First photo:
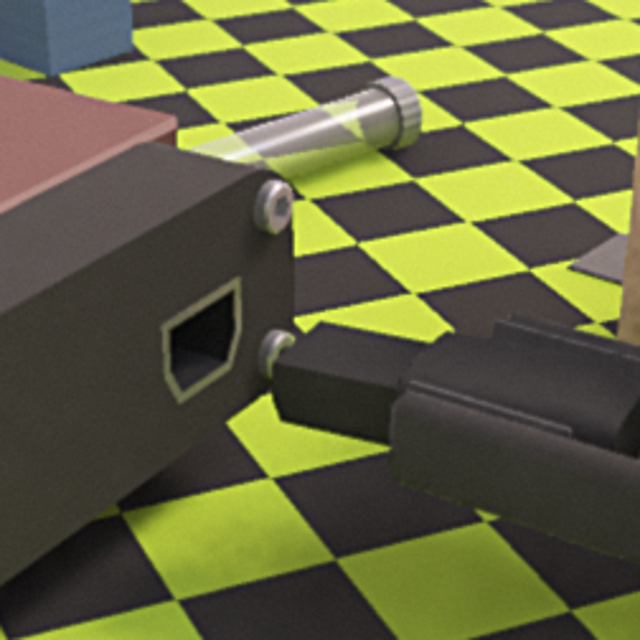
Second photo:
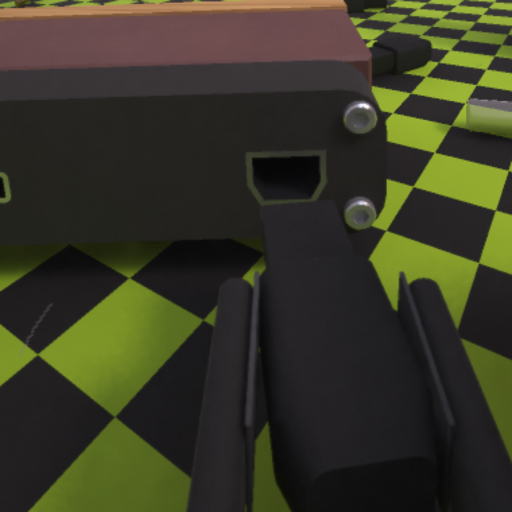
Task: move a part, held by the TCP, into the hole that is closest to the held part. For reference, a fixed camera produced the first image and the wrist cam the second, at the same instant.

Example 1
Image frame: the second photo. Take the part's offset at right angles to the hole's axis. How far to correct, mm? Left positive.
1 mm

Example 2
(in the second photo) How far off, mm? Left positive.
-1 mm

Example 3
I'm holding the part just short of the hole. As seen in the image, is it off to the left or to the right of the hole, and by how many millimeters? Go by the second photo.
To the right, 1 mm

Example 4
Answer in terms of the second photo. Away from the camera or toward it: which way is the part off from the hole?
away

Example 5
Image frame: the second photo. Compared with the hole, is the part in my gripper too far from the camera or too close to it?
It's too far from the camera.

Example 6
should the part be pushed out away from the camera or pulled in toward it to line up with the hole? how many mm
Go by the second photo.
pulled in toward the camera, 1 mm

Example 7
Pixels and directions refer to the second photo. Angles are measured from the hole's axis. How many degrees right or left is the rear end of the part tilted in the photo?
8° right.

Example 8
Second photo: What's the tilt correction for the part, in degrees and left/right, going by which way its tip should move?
8° right

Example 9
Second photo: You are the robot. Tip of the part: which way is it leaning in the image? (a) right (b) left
b
